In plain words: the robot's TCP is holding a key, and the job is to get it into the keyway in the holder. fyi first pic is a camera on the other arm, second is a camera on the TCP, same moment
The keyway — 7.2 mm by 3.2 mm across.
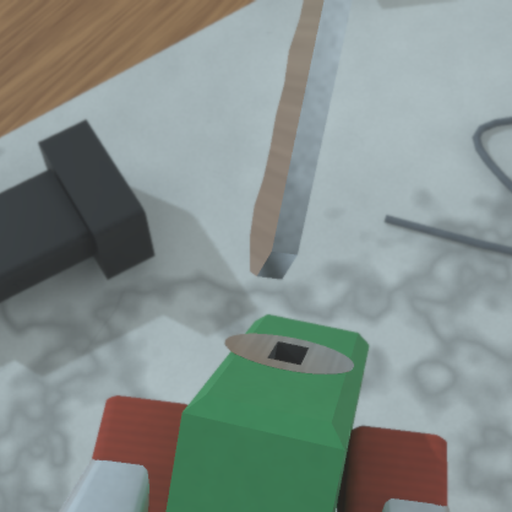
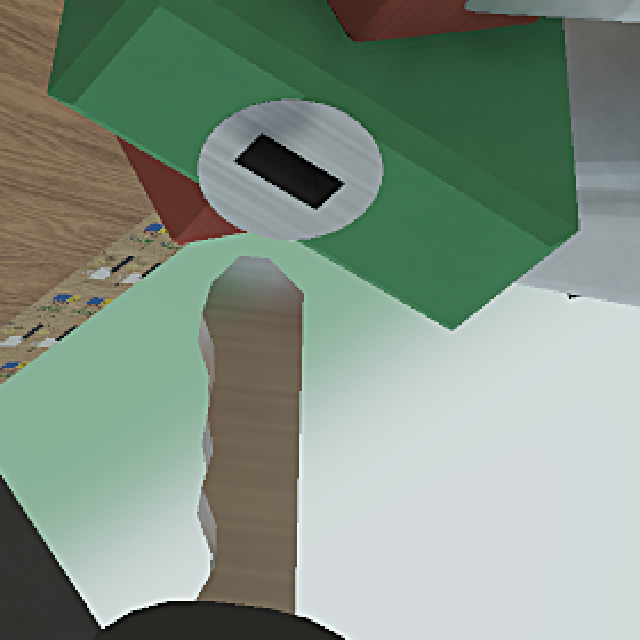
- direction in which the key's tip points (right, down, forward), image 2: [0.13, -0.75, 0.65]
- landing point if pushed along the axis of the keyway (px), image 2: [257, 201]
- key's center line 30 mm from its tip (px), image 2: [234, 622]
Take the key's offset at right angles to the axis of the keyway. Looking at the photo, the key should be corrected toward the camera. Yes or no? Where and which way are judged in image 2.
Yes
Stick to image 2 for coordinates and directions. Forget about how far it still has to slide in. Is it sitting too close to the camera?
No
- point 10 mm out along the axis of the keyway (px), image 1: [307, 252]
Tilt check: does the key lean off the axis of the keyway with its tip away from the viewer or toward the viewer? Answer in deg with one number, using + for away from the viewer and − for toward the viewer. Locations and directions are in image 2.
1
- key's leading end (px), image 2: [252, 271]
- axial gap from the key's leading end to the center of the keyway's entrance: 7.1 mm
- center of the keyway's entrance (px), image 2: [289, 171]
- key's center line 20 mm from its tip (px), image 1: [309, 66]
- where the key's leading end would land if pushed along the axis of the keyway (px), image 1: [253, 345]
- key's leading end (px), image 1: [265, 275]
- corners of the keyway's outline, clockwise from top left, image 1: [277, 341], [309, 348], [300, 365], [267, 358]
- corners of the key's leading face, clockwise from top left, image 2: [240, 255], [269, 258], [264, 287], [235, 283]
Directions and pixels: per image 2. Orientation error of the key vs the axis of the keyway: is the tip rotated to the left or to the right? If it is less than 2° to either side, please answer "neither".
neither
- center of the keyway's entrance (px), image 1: [288, 353]
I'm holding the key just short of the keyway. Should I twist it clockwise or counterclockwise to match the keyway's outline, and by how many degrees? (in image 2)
Clockwise, 29 degrees.
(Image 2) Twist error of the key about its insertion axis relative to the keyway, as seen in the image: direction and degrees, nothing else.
counterclockwise 29°
